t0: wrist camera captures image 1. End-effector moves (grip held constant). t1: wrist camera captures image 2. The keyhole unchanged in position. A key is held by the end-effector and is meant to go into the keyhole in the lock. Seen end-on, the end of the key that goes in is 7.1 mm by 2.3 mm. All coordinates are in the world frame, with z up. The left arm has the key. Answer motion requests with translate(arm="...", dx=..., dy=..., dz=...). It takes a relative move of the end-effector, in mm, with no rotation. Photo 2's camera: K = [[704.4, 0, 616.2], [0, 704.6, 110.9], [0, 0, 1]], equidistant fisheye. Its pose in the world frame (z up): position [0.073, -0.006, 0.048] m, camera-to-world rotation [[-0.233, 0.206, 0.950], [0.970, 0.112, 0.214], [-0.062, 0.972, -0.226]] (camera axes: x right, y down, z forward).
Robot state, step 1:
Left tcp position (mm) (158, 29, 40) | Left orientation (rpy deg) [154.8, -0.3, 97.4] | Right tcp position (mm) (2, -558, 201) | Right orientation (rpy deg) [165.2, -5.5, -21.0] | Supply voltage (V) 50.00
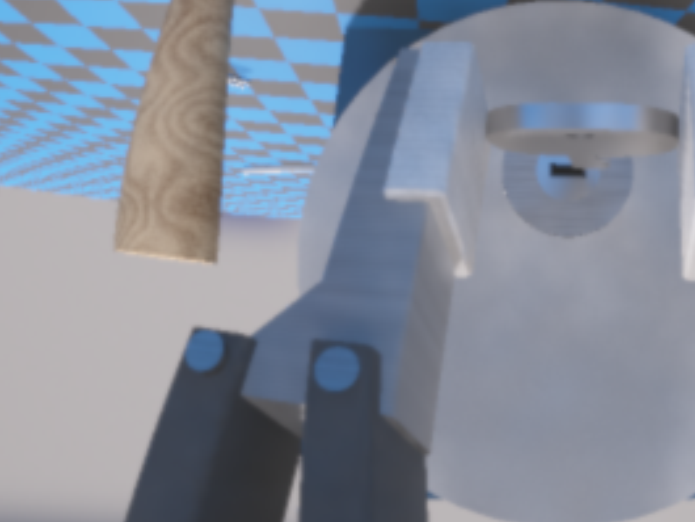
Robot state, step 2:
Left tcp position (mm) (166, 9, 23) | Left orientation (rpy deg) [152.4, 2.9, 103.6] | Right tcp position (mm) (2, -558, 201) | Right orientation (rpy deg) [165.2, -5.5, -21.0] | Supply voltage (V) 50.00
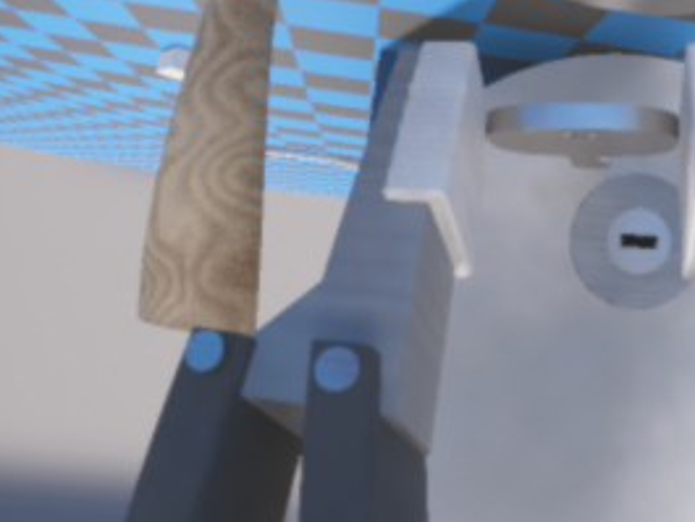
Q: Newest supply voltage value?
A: 50.00 V
